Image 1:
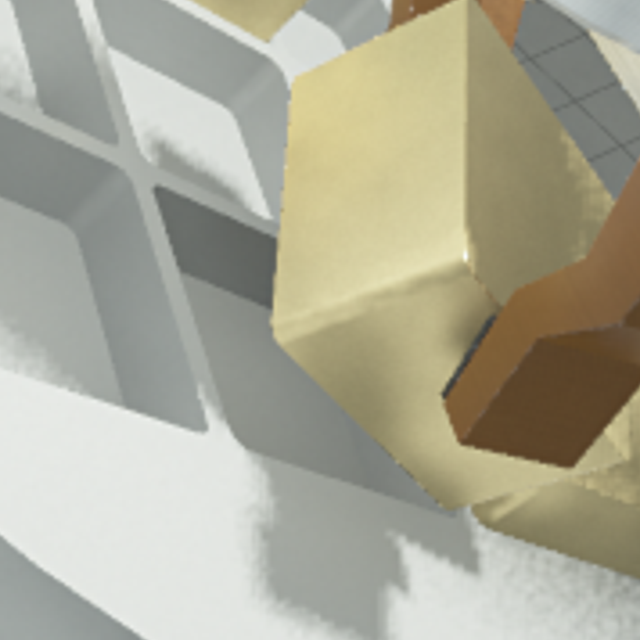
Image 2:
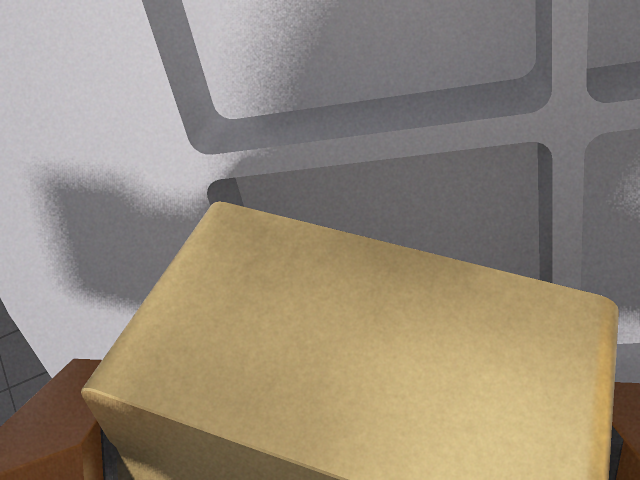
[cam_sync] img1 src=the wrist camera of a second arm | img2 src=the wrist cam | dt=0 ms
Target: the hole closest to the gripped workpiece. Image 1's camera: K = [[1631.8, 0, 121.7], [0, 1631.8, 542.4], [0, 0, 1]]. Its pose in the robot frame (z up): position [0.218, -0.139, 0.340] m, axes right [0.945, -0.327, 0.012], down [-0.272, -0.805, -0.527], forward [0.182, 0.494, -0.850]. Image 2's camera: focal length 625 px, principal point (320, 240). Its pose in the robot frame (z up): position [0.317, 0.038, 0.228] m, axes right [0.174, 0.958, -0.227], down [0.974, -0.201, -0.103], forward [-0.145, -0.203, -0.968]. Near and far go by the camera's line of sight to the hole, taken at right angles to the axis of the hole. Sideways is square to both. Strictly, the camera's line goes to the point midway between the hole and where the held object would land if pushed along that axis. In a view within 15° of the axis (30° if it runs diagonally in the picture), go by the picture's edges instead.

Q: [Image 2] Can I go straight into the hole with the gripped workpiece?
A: No. Tilt the gripped workpiece's tail end 13° to the right and 13° nearer to the camera, pivoting on its leading end. Turn it 13° anticlockwise, as seen from its tail end. Then push it straight in.
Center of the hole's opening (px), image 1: (307, 352)
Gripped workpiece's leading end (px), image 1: (372, 296)
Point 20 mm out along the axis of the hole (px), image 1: (386, 285)
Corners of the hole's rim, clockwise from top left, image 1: (149, 179), (365, 278), (461, 520), (234, 445)
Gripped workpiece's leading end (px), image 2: (387, 360)
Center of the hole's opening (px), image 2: (390, 299)
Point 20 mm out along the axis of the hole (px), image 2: (385, 374)
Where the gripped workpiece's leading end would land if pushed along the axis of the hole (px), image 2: (390, 299)
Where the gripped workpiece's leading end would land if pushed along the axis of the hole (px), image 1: (307, 352)
